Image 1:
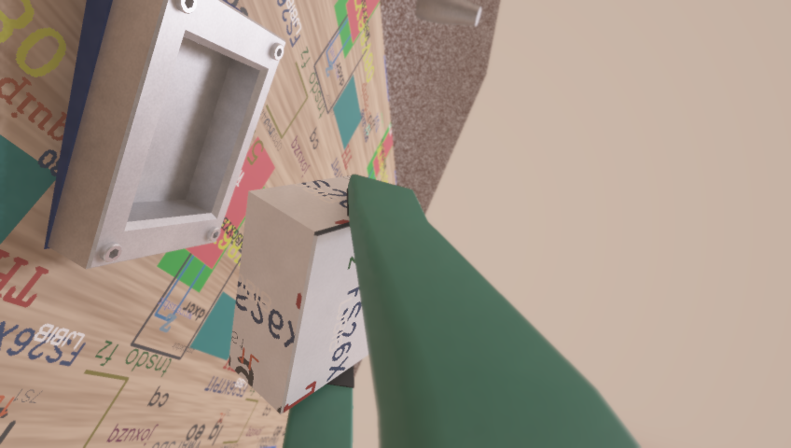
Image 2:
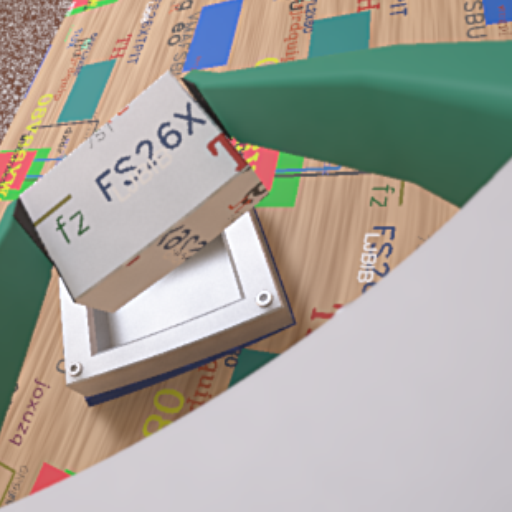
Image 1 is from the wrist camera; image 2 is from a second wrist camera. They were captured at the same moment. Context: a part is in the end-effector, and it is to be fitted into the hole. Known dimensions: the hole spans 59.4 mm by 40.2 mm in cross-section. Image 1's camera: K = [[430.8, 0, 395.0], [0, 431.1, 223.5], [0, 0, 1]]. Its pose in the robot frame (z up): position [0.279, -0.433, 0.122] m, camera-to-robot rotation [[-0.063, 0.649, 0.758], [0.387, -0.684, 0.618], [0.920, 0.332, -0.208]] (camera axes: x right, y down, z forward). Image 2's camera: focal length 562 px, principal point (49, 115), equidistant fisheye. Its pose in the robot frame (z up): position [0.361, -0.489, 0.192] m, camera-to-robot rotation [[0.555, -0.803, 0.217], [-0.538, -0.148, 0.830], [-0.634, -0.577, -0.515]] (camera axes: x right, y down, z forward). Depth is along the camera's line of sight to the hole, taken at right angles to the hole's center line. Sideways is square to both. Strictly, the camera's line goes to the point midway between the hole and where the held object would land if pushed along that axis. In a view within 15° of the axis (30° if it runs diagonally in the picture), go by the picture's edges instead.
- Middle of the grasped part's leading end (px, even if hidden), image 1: (289, 266)
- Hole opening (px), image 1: (204, 141)
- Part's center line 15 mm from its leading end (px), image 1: (322, 289)
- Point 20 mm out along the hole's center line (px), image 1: (251, 164)
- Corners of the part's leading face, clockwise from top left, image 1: (248, 192), (346, 176), (317, 316), (229, 361)
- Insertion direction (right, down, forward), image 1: [-0.88, -0.43, 0.19]
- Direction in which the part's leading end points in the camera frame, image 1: [-0.78, -0.42, 0.47]
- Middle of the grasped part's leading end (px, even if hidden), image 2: (158, 208)
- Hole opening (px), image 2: (156, 281)
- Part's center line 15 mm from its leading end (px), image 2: (138, 194)
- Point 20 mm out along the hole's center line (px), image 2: (133, 258)
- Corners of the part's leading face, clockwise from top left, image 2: (63, 218), (196, 109), (266, 194), (115, 310)
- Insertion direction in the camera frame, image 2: [0.55, 0.63, 0.55]
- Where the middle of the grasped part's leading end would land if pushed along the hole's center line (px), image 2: (213, 275)
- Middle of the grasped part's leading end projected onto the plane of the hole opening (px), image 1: (168, 202)
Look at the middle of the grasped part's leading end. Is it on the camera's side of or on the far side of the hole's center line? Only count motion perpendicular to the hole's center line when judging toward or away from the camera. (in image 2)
Camera's side
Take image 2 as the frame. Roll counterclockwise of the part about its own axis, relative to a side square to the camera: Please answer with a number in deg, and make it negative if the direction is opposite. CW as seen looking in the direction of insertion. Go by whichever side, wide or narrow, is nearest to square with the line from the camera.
-18
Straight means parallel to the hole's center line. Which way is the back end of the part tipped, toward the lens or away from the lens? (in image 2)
Toward the lens
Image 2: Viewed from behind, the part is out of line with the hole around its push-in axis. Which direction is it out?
Counterclockwise
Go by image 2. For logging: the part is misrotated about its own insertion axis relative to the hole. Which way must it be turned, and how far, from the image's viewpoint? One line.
clockwise 14 degrees
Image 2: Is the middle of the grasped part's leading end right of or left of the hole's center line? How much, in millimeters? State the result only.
18 mm right
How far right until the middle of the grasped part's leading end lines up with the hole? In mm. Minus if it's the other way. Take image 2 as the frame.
-18
